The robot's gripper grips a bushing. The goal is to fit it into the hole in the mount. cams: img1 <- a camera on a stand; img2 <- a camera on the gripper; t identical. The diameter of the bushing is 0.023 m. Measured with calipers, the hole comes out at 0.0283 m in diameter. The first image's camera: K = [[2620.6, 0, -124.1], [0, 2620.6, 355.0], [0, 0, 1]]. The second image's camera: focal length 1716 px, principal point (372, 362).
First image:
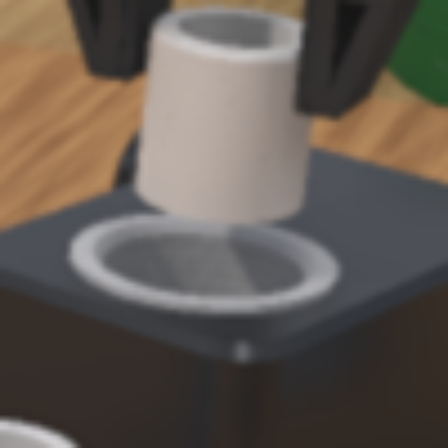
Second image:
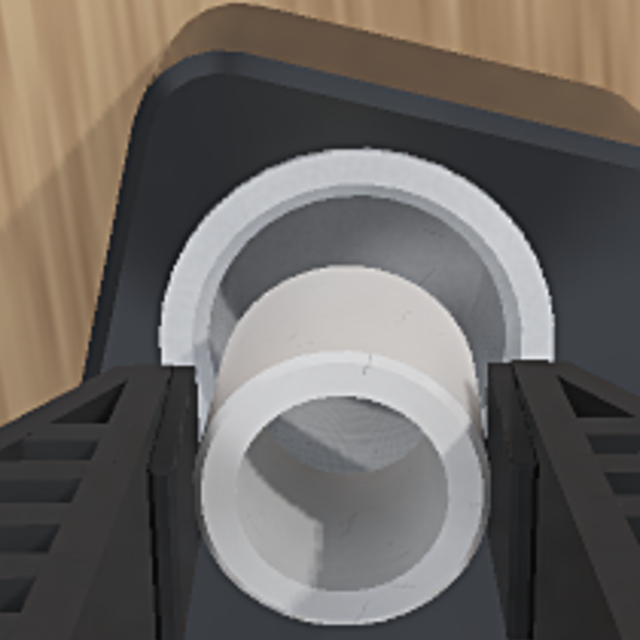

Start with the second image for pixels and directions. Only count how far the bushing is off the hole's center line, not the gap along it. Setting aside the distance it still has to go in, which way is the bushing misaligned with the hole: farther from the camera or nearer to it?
Farther

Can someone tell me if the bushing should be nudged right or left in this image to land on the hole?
It should be nudged right.
